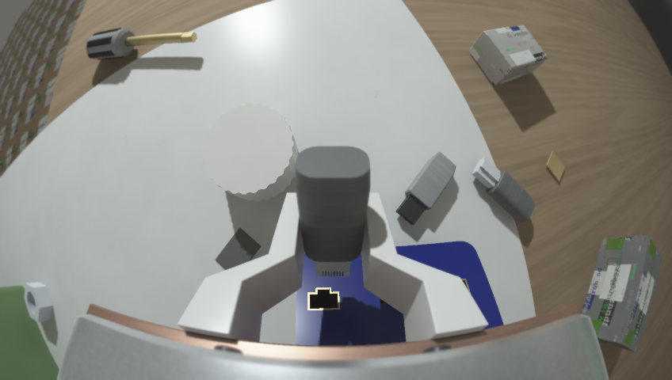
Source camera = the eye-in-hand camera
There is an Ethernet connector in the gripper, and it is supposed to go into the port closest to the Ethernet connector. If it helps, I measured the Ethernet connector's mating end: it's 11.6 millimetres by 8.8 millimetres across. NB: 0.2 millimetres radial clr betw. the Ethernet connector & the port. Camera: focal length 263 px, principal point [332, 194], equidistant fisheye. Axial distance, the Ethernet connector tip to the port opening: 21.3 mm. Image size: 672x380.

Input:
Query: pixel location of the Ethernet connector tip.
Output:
[332, 269]
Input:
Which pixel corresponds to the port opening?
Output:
[323, 301]
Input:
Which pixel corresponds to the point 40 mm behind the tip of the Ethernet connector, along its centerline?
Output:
[332, 186]
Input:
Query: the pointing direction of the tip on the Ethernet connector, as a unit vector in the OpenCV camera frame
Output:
[0.00, 0.73, 0.69]
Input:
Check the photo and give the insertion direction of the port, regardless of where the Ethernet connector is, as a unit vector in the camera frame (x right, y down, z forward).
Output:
[0.00, 0.73, 0.69]
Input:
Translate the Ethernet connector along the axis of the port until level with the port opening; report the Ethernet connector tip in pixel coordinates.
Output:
[332, 293]
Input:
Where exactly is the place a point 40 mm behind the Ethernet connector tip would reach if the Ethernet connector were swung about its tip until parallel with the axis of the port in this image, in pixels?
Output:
[332, 186]
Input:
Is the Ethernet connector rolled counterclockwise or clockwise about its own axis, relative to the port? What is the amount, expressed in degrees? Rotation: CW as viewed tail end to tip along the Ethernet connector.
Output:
clockwise, 2.5 deg
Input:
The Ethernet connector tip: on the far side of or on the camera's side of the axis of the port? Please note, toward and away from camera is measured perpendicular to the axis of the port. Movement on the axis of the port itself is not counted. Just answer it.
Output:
far side
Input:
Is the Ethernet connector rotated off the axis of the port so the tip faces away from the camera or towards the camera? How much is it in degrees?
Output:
0.0 deg
